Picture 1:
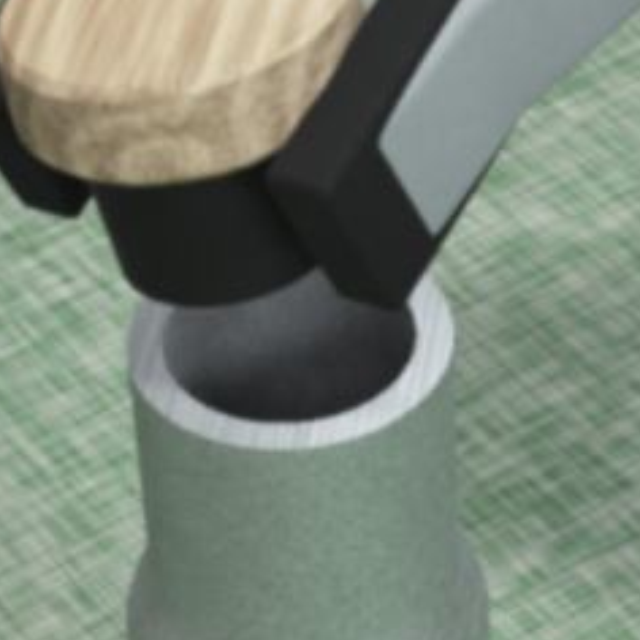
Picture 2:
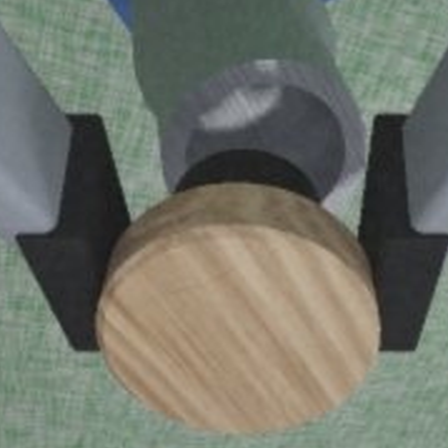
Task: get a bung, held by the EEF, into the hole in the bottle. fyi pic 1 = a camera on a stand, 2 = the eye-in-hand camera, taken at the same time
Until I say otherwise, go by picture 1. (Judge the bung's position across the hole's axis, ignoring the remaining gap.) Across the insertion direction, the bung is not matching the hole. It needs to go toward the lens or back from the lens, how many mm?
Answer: Toward the lens, 1.3 mm.
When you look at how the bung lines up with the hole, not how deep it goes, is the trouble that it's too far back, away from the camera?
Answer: Yes
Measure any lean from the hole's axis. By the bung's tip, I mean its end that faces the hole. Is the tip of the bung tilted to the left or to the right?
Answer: The tip is tilted to the right.
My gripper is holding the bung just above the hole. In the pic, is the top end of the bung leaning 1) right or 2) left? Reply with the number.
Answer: 2
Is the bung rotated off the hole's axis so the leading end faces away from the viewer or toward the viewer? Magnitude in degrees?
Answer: Toward, 6°
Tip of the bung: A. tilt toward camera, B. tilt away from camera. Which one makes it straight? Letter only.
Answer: B
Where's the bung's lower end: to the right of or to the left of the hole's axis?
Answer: Left
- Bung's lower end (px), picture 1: [230, 239]
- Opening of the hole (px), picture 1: [288, 337]
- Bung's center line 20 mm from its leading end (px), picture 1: [184, 51]
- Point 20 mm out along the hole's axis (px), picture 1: [277, 166]
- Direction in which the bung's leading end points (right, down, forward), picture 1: [0.22, 0.76, 0.61]
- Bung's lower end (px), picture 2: [246, 215]
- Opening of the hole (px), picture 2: [266, 160]
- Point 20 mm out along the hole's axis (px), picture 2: [289, 237]
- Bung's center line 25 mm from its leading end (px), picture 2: [238, 339]
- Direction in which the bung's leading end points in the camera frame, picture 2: [0.00, -0.67, 0.74]
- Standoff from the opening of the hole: 11.0 mm
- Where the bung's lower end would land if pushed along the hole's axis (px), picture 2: [236, 174]
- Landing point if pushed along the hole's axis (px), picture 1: [237, 331]
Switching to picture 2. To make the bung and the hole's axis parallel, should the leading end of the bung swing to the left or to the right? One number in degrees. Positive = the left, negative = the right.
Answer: 9
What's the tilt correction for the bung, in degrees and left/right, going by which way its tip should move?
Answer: 9° left
